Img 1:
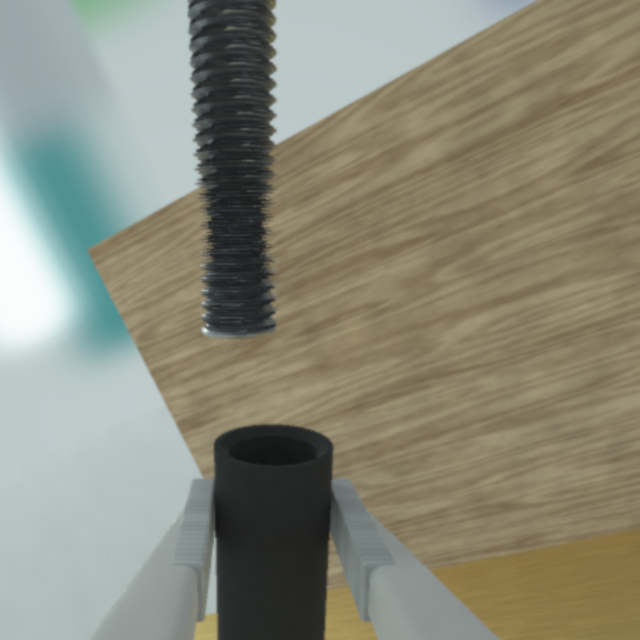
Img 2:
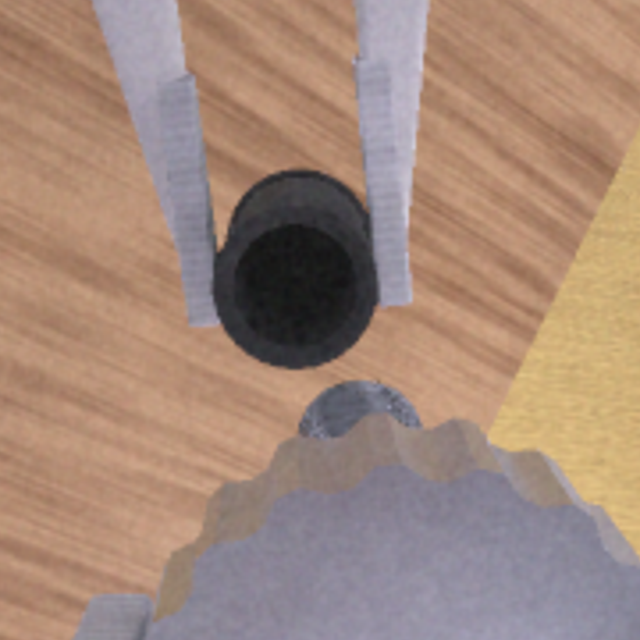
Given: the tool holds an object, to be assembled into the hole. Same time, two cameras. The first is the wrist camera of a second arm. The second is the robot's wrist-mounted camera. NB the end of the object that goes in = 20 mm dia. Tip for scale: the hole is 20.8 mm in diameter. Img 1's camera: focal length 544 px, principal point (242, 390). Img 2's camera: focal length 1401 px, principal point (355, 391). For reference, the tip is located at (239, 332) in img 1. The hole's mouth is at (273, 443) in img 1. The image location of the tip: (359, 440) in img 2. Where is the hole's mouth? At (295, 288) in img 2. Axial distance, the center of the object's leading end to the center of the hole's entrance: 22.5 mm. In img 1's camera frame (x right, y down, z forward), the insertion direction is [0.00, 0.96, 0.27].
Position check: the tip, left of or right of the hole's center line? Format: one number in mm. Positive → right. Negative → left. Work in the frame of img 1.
-8.4

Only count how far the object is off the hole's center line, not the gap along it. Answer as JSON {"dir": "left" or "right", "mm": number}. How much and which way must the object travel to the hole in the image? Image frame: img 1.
{"dir": "right", "mm": 8.4}

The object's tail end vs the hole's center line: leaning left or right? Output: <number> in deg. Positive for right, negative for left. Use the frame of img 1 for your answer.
-1

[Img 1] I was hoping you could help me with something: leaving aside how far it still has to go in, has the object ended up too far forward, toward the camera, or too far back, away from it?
back

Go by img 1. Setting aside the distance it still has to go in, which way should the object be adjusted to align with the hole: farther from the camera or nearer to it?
Nearer
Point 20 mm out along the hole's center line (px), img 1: (274, 359)
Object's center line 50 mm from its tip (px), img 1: (234, 118)
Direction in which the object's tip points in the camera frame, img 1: [0.02, 0.96, 0.28]
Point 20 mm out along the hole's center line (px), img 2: (293, 308)
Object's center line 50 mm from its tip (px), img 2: (378, 543)
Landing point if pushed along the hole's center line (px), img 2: (355, 405)
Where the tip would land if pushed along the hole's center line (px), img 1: (239, 415)
